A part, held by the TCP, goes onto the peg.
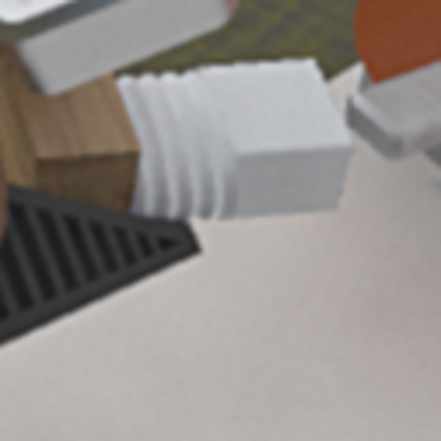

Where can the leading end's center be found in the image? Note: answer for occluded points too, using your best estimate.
[325, 134]
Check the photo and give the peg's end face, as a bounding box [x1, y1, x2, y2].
[344, 104, 391, 155]
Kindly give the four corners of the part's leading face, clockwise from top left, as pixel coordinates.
[313, 57], [355, 145], [337, 213], [297, 124]
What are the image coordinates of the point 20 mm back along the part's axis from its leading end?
[200, 144]
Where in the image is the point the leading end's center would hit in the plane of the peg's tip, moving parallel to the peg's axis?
[359, 122]
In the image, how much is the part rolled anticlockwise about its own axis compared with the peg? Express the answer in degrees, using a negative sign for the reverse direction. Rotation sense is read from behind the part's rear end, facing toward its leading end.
-3
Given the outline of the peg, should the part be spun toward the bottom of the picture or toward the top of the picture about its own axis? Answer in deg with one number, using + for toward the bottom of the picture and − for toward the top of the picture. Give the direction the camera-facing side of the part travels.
-3
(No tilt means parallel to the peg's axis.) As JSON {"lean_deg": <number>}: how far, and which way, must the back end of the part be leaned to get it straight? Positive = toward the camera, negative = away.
{"lean_deg": 14}
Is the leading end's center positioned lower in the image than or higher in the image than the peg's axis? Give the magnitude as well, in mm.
1.6 mm higher
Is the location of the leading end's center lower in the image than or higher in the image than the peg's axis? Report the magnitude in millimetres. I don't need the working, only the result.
1.6 mm higher
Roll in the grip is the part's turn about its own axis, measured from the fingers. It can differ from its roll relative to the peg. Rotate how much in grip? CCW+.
-29°
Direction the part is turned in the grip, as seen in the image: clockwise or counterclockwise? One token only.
counterclockwise
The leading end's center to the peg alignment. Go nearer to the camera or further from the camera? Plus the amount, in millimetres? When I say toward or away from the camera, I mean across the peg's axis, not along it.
1.3 mm nearer
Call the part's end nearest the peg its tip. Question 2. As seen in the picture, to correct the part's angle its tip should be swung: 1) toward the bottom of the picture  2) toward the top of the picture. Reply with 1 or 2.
2
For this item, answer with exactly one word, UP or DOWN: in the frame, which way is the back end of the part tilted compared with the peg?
UP
